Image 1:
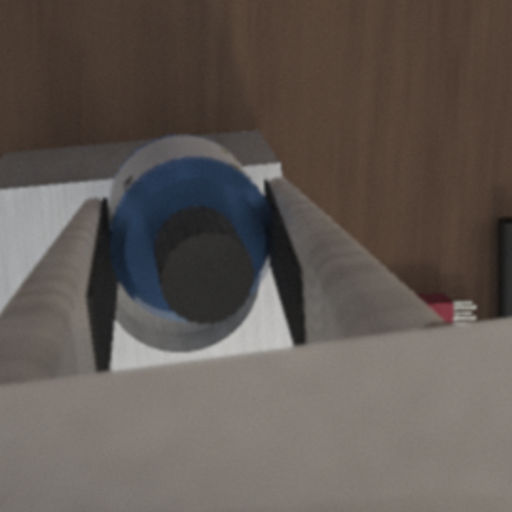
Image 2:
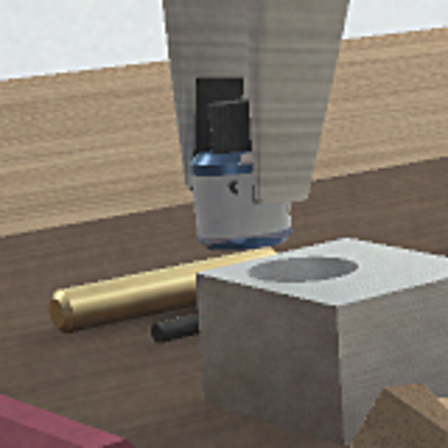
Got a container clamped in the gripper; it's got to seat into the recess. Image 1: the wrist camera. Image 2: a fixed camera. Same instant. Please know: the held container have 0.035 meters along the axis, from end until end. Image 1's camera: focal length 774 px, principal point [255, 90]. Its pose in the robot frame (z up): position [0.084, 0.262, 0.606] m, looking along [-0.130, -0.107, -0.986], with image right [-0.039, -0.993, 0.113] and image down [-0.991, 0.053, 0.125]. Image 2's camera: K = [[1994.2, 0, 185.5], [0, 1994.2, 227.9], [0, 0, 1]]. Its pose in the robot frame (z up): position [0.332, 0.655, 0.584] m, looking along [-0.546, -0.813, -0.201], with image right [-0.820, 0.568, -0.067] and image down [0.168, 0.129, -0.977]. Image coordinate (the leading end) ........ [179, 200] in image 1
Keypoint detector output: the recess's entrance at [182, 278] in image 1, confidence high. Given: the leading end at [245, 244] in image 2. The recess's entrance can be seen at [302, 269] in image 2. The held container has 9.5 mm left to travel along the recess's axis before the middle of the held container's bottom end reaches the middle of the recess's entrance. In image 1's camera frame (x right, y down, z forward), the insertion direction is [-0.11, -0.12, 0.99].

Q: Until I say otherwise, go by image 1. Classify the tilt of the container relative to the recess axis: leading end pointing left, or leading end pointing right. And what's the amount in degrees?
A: Left, 5°

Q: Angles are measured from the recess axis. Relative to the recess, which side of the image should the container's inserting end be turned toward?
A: Right

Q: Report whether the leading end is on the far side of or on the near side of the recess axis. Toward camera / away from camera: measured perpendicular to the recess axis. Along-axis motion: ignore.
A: Near side

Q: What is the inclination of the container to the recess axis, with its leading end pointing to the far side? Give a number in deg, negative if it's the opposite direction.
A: -1
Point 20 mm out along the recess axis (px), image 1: [185, 325]
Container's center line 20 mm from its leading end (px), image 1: [193, 238]
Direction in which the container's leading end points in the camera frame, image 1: [-0.19, -0.13, 0.97]
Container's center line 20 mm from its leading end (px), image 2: [237, 164]
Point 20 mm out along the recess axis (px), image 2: [298, 191]
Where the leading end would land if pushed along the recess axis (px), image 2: [248, 281]
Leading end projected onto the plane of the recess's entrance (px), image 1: [178, 186]

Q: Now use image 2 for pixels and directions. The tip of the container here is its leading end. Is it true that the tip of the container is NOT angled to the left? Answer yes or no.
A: yes

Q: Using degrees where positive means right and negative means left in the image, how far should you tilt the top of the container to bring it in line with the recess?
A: 2°
